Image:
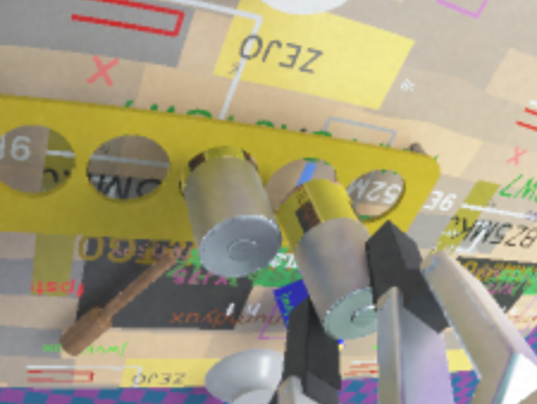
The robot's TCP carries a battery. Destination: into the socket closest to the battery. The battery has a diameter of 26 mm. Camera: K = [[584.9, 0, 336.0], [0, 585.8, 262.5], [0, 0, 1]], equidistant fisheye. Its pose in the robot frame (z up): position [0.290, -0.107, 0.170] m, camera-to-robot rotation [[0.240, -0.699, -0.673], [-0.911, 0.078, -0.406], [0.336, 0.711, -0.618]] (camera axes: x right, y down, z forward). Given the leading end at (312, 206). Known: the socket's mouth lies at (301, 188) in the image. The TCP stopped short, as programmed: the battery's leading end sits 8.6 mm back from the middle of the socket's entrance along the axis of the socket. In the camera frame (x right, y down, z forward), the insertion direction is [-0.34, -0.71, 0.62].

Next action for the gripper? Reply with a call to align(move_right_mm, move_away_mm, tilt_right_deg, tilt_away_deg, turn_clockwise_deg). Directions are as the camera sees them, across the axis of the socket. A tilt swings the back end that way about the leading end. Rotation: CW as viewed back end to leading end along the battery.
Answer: align(-0.9, -2.1, 0, 0, 0)
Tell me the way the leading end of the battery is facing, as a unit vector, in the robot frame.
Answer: [0.00, 0.00, -1.00]
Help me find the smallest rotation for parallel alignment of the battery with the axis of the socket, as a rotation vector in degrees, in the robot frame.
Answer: [0, 0, 0]
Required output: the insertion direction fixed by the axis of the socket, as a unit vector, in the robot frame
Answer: [0.00, 0.00, -1.00]
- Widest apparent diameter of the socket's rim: 76 px
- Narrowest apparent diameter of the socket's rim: 55 px
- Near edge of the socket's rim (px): (289, 162)
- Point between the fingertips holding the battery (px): (350, 279)
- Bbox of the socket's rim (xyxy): [264, 157, 337, 217]
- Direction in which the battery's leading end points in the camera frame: [-0.34, -0.71, 0.62]
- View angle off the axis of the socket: 44°
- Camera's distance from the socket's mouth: 21.3 cm
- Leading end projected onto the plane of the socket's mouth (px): (305, 191)
